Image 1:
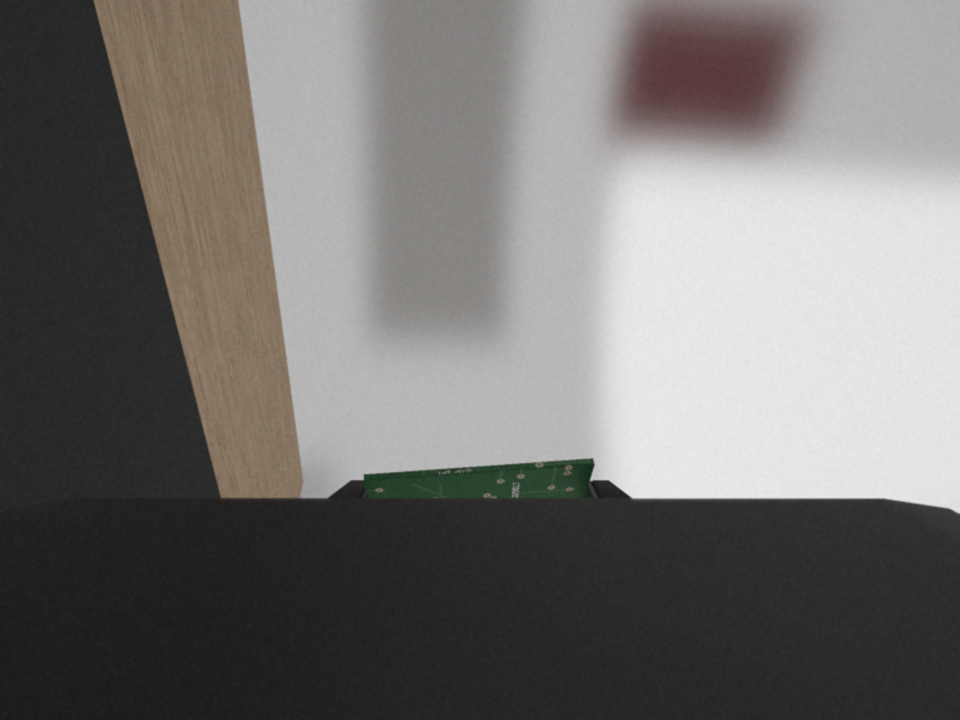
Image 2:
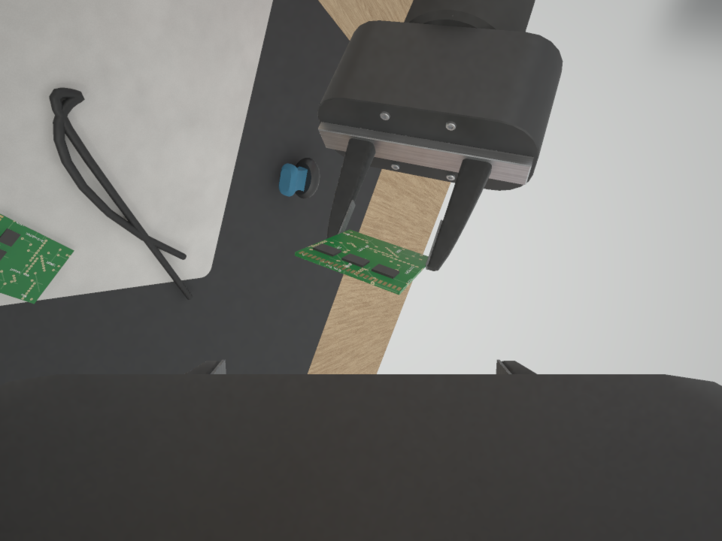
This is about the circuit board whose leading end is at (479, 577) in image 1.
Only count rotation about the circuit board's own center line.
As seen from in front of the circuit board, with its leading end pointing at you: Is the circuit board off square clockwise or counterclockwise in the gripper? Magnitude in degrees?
clockwise, 5 degrees
